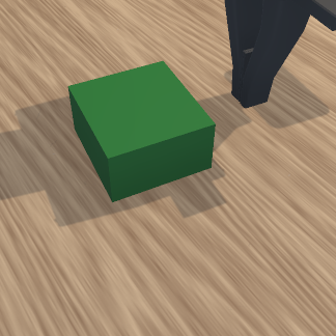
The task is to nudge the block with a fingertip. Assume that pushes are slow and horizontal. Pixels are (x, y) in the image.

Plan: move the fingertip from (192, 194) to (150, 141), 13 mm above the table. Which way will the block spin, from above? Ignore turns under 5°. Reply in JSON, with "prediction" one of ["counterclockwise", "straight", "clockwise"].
{"prediction": "straight"}
